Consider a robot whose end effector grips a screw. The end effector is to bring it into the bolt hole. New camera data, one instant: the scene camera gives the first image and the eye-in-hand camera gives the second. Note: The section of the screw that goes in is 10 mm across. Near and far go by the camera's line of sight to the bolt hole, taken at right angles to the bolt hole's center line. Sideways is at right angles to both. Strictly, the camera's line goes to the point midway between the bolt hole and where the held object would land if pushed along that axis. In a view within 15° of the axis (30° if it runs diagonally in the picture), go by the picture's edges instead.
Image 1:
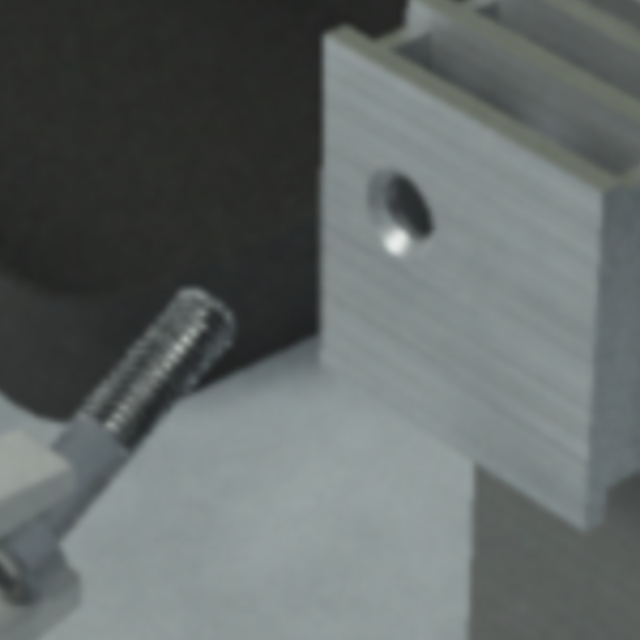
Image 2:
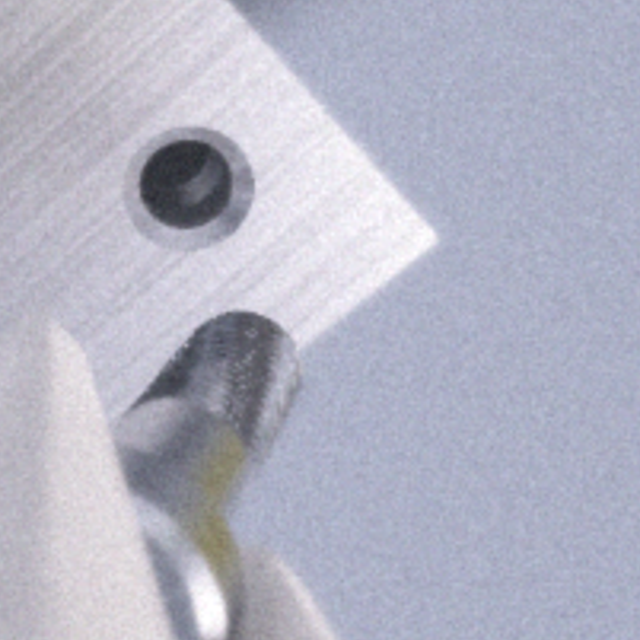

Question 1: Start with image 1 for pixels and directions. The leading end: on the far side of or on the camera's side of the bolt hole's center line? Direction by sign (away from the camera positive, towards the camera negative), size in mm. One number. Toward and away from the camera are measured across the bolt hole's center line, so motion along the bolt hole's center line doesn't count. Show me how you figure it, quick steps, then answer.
Image 1: leading end at (208, 313), bolt hole at (400, 214)
Image 2: leading end at (243, 365), bolt hole at (188, 189)
Let g be the gap along the axis, d the offset away from image 1's camera, and s the offset downward in image 1
s ≈ 0.4 mm
In image 1 it looks 30.0 mm out along the axis: 0.81 g + 0.58 d = 30.0
In image 2 it looks 15.2 mm out along the axis: 0.3 g - 0.8 d - 0.52 s = 15.2
Solving: g = 40.1 mm, d = -4.2 mm
Answer: -4.2
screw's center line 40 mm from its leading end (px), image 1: (36, 517)
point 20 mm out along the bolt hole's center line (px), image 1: (298, 265)
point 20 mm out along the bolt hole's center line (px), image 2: (217, 245)
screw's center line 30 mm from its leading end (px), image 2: (161, 489)
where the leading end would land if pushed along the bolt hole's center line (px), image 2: (180, 225)
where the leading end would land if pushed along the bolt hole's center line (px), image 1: (416, 208)

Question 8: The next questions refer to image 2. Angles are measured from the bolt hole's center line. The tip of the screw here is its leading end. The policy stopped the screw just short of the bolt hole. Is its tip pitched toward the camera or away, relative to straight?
Its tip is pitched away from the camera.

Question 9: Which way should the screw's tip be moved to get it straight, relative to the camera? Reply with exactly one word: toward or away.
toward
